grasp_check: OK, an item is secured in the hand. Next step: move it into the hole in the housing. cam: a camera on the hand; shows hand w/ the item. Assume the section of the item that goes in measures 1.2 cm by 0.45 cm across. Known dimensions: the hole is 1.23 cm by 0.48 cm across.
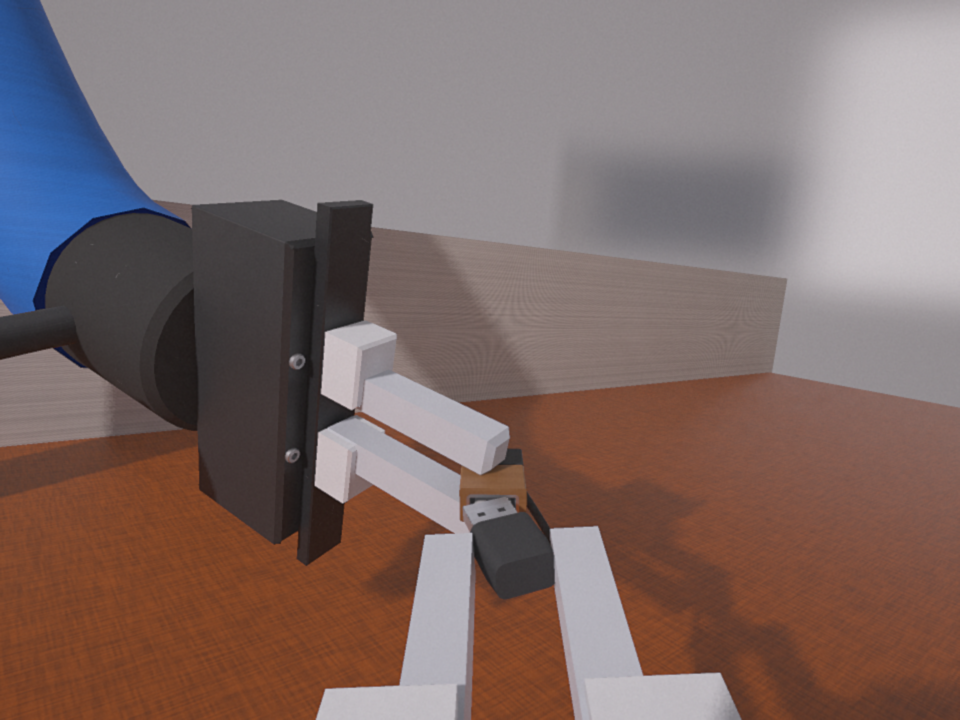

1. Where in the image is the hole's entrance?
(492, 505)

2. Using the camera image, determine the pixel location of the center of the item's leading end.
(485, 508)

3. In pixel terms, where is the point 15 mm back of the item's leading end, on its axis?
(504, 539)

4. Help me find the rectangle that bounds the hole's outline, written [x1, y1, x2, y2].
[469, 497, 516, 513]

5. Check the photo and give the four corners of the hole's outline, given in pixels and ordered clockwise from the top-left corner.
(469, 497), (516, 497), (515, 513), (469, 513)

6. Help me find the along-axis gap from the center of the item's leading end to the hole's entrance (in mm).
3.4 mm

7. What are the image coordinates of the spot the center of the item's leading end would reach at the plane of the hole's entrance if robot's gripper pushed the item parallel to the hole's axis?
(485, 501)

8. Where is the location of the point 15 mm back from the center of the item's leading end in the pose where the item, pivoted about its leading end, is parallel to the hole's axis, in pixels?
(484, 543)

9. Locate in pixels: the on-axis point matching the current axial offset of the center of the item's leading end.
(492, 512)

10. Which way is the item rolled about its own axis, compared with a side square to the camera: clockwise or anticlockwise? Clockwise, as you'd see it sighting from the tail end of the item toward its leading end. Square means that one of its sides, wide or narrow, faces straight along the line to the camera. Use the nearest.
Clockwise

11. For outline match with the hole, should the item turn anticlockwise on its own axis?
No

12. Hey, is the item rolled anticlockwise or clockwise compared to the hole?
Anticlockwise

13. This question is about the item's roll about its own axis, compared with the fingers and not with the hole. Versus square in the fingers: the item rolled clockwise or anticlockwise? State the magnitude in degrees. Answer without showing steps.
0°

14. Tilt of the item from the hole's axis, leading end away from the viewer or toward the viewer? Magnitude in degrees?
Away, 2°

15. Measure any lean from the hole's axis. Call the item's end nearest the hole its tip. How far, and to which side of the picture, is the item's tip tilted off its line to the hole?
18° to the left

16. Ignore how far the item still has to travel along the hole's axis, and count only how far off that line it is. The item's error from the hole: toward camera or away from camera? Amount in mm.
Toward camera, 1.0 mm.
